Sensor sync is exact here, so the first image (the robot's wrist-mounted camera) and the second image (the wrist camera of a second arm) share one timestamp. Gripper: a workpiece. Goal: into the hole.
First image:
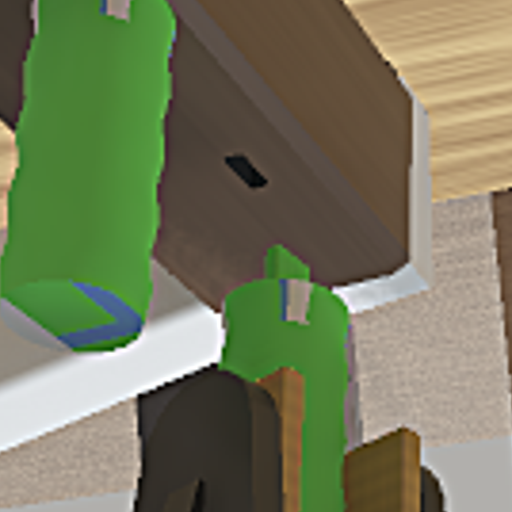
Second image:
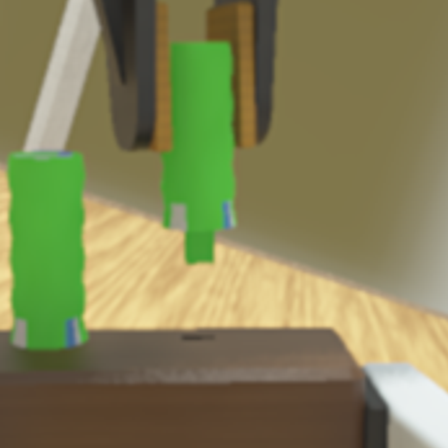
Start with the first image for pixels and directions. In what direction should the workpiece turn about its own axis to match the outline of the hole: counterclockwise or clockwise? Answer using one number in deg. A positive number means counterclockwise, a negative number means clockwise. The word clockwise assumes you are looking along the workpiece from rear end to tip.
-8
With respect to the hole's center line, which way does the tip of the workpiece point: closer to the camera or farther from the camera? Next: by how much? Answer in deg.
Farther, 2 degrees
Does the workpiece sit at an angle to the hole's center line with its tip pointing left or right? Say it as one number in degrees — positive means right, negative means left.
0
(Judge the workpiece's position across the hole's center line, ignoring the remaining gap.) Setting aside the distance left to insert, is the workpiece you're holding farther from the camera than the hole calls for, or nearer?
Nearer
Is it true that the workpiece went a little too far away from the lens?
No
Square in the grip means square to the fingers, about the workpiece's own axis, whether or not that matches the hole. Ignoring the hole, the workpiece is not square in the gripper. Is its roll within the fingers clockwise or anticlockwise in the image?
Clockwise
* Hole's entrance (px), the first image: (246, 171)
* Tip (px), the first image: (288, 259)
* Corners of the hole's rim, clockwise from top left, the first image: (221, 158), (241, 153), (270, 184), (251, 189)
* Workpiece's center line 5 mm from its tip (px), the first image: (285, 317)
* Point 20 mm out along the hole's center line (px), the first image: (230, 408)
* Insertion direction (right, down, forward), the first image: [0.01, -0.93, 0.38]
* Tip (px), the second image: (200, 263)
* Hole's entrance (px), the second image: (198, 337)
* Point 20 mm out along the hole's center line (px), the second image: (198, 176)
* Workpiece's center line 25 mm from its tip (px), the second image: (194, 62)
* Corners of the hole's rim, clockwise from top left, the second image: (180, 335), (214, 335), (215, 339), (180, 339)
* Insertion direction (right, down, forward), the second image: [-0.01, 0.99, 0.15]
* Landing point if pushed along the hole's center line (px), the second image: (199, 329)
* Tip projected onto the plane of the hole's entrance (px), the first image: (293, 161)
